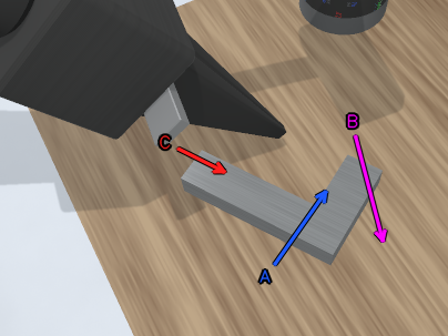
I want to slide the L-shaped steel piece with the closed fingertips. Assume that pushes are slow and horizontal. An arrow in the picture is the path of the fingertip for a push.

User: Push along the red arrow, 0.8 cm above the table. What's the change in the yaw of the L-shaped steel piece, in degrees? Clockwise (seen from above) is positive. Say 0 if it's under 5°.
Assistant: 0
